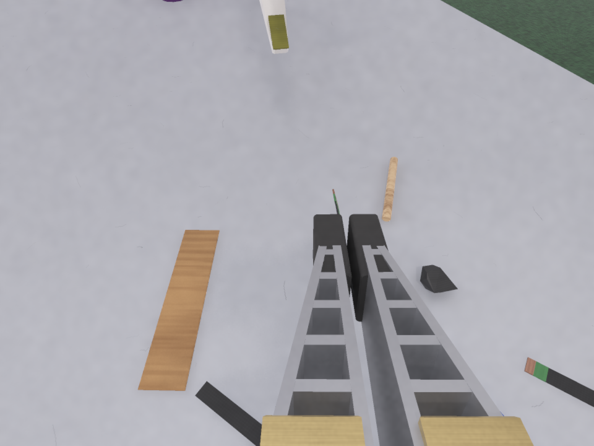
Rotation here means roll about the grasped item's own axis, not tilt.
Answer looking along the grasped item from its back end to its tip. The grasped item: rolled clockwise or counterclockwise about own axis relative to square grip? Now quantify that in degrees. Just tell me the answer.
counterclockwise, 16°
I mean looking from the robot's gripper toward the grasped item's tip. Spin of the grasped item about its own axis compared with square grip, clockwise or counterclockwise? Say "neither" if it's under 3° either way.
counterclockwise
